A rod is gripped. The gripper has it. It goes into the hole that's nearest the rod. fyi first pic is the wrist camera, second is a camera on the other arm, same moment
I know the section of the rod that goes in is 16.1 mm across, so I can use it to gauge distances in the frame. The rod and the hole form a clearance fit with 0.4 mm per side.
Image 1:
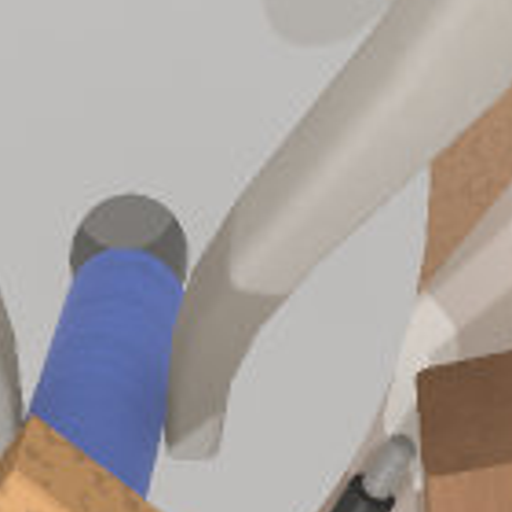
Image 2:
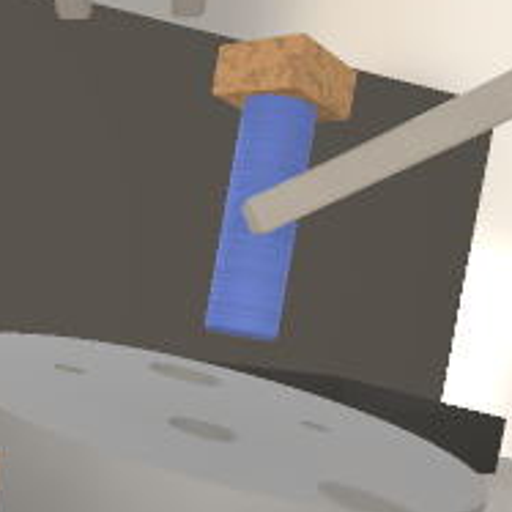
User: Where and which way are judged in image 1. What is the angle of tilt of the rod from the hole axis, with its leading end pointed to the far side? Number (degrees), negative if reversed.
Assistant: -4
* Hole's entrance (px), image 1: (129, 260)
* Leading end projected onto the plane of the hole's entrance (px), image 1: (124, 242)
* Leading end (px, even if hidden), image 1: (127, 310)
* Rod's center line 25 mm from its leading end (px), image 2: (259, 223)
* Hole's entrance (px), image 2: (203, 429)
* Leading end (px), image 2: (240, 335)
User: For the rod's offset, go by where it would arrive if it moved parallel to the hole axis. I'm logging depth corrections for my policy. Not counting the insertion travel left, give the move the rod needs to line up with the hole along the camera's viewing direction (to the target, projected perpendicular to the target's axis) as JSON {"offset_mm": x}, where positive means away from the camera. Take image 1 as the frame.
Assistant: {"offset_mm": 2.5}
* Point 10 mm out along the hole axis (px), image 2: (214, 387)
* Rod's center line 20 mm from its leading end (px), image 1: (104, 394)
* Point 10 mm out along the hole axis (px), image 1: (131, 290)
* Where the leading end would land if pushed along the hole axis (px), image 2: (214, 431)
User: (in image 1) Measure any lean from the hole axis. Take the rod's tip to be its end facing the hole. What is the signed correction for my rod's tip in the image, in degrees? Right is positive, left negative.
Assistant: -10°
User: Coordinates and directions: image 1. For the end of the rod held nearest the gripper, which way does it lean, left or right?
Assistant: left
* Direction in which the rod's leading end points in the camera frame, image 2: [-0.17, 0.98, 0.05]
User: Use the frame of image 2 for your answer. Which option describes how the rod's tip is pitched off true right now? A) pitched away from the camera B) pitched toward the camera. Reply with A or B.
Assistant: B
